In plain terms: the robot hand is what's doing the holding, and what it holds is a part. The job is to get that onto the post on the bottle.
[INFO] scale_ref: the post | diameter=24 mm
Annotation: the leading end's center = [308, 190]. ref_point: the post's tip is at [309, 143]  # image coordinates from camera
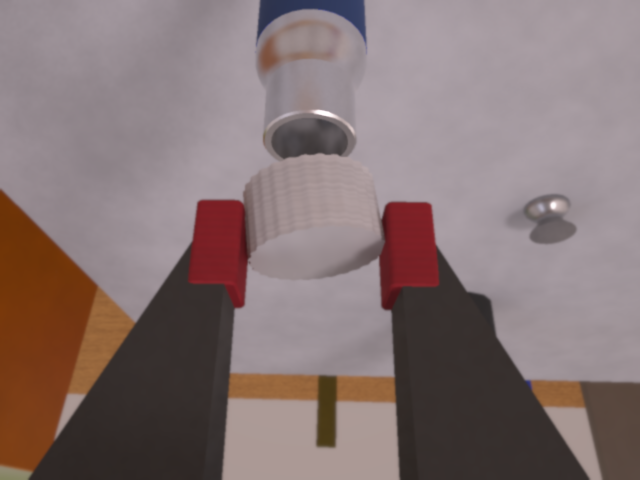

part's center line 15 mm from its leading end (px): [316, 250]
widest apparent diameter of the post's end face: 90 px
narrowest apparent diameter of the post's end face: 56 px
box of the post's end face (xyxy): [264, 113, 354, 169]
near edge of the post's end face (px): [310, 113]
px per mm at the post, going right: 3.9
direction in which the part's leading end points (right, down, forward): [-0.12, -0.91, 0.39]
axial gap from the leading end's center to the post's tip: 18 mm
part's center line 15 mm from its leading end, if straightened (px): [307, 249]
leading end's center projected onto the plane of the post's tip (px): [309, 129]

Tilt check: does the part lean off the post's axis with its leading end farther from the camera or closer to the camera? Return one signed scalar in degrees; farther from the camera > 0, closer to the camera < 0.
-2

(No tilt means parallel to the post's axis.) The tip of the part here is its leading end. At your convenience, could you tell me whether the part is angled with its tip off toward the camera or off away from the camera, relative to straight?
Toward

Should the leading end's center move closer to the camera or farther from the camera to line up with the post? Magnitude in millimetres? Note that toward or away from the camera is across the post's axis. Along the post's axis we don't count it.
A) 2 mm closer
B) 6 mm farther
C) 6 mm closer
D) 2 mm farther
B
